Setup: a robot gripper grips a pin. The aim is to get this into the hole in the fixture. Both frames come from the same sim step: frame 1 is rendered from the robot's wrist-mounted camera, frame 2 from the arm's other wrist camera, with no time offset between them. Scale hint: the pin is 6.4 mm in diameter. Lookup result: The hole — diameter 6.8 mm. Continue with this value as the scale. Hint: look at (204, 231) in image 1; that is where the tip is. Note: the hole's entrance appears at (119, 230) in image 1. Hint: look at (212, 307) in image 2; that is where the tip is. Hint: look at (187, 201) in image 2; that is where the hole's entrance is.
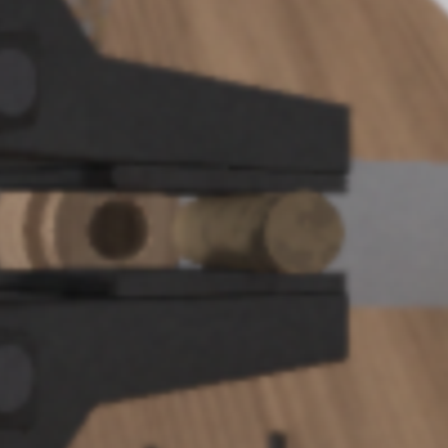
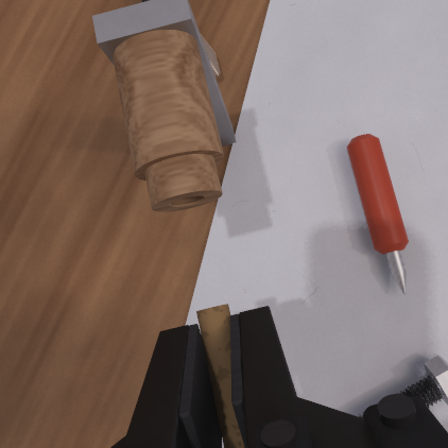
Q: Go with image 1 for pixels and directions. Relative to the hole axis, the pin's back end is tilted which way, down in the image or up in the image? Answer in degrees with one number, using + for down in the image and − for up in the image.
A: 0

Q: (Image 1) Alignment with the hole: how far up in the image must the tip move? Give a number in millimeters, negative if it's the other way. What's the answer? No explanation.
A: 0.1

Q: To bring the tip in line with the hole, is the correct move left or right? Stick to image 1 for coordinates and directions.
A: left

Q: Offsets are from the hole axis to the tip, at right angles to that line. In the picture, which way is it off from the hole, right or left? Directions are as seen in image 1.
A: right
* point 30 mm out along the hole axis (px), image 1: (190, 231)
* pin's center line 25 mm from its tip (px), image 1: (285, 232)
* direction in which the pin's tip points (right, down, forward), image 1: [-0.34, -0.07, 0.94]
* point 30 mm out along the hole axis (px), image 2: (219, 355)
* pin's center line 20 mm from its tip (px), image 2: (235, 415)
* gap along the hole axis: 21.1 mm
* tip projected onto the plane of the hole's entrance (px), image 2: (190, 204)
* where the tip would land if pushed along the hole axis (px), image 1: (153, 231)
